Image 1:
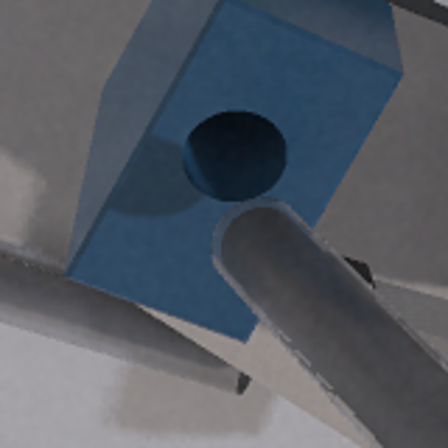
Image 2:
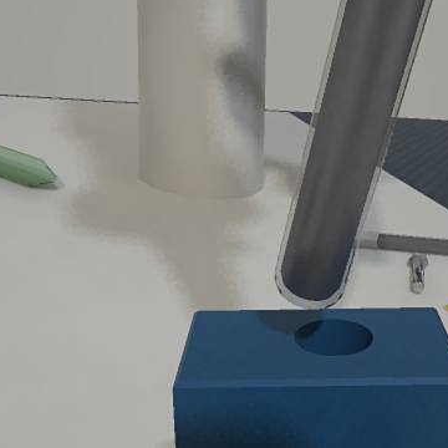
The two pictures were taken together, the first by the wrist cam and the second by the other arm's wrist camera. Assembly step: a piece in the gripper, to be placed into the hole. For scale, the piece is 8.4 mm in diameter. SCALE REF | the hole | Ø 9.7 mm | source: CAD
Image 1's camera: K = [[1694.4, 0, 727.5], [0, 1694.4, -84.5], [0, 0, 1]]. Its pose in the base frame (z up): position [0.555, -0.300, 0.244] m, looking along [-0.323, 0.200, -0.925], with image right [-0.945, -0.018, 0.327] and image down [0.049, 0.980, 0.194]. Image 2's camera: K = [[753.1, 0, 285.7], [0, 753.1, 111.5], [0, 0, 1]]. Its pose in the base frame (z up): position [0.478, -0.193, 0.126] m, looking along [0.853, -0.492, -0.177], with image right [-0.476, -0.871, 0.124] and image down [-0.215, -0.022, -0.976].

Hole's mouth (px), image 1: [235, 156]
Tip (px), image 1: [252, 236]
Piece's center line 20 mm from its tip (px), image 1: [341, 330]
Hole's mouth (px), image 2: [333, 336]
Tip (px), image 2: [308, 286]
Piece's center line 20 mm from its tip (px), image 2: [347, 140]
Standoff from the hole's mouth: 8.0 mm
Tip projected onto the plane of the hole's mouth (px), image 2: [308, 350]
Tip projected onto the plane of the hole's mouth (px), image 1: [252, 196]

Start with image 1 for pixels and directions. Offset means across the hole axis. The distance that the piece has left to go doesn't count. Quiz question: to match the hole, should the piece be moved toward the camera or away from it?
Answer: Toward it

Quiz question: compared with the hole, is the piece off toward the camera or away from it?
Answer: Away from it

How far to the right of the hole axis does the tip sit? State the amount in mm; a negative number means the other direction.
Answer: 1.7

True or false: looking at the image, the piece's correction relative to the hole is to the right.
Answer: False

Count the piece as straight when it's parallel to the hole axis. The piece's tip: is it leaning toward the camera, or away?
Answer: away

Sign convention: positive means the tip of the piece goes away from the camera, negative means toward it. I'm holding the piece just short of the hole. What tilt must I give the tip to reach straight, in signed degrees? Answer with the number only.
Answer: -4

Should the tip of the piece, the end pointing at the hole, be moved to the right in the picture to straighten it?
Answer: Yes
